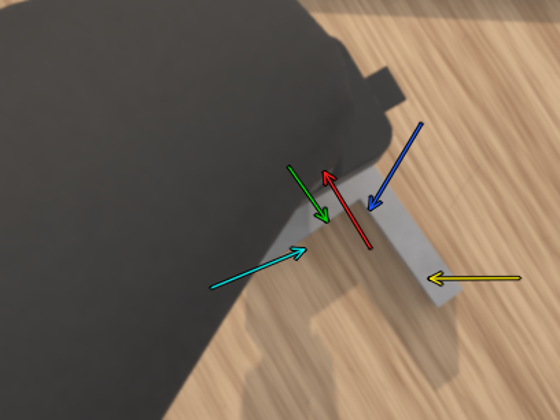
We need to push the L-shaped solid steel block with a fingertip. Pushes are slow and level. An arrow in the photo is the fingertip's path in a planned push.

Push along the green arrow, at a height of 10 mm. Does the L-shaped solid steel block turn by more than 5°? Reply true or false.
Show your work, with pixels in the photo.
The push goes from (288, 167) to (326, 220).
In the photo, it goes mostly down.
The center of mass is at (358, 226).
The push's line passes left of the center of mass.
Pushing down, left of the center of mass, turns it counterclockwise.
Answer: true
